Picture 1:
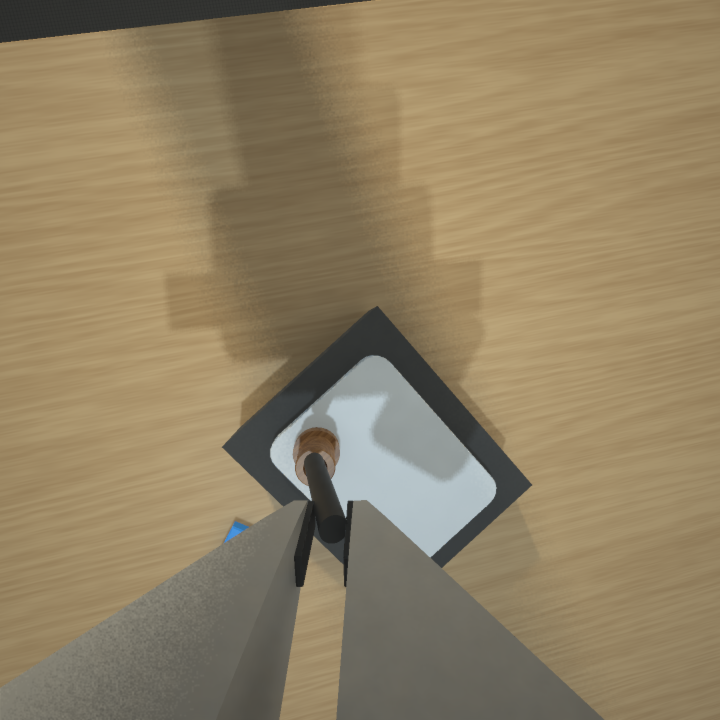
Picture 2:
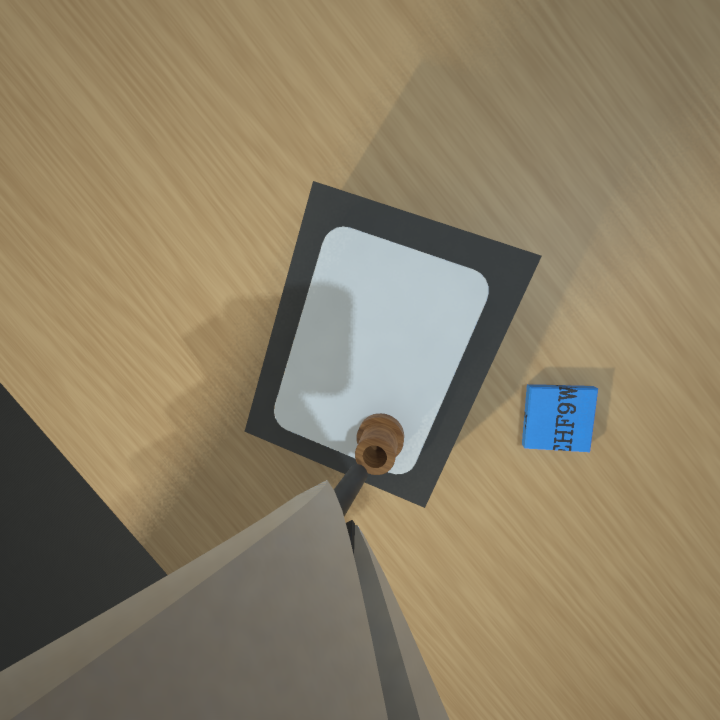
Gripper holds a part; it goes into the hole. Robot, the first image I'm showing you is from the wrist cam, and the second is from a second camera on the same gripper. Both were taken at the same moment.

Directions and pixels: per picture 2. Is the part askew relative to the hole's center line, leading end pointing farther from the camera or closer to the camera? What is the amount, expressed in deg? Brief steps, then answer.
If it were straight, the part would be seen about 31° from end-on
It's seen about 26° from end-on
Its back end leans 31 - 26 = 5° closer to the camera, so its leading end points farther from the camera
So: farther, 5°
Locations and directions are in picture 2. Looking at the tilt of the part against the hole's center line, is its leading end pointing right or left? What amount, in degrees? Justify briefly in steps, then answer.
Leading end at [358, 473]
10 mm back along its center line: [348, 487]
If it were straight, that would be at [351, 492]
The difference has a component of 3.9 px left
At about 3.6 px/mm, that's 3.9 / 3.6 = 1.1 mm
Its back end leans asin(1.1 / 10) = 6° that way, so its leading end points right
So: right, 6°
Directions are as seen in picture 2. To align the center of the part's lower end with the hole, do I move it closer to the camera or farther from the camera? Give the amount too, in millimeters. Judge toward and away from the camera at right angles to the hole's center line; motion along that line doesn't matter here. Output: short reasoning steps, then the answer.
Picture 2: leading end at [358, 473], hole at [374, 456]
Picture 1: leading end at [313, 462], hole at [315, 468]
Let g be the gap along the axis, d the offset away from picture 2's camera, and s the offset to the right in picture 2
s ≈ -3.3 mm
In picture 2 it looks 6.3 mm out along the axis: 0.47 g + 0.88 d + 0.03 s = 6.3
In picture 1 it looks -1.7 mm out along the axis: 0.39 g - 0.59 d + 0.71 s = -1.7
Solving: g = 7.0 mm, d = 3.5 mm
So: closer, 3.5 mm
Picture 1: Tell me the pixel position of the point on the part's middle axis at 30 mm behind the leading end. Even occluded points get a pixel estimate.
[329, 513]
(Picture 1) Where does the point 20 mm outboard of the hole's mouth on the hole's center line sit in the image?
[312, 498]
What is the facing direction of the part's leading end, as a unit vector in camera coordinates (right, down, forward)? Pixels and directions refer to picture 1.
[-0.25, -0.09, 0.96]
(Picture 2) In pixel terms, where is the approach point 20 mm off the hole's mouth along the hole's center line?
[364, 491]
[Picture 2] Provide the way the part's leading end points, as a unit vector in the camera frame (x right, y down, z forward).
[0.25, -0.07, 0.96]
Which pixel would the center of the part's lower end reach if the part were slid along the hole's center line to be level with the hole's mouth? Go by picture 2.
[362, 462]
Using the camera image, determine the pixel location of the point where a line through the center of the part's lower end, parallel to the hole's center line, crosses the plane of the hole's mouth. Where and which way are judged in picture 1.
[314, 453]
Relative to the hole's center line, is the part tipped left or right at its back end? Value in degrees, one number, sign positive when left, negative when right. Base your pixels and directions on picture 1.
-8
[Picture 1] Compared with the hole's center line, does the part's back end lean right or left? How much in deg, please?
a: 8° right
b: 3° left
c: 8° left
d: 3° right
a
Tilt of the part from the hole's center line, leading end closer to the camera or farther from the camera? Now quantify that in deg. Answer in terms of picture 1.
farther, 1°
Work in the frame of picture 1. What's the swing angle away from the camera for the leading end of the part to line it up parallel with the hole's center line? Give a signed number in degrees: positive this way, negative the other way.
-1
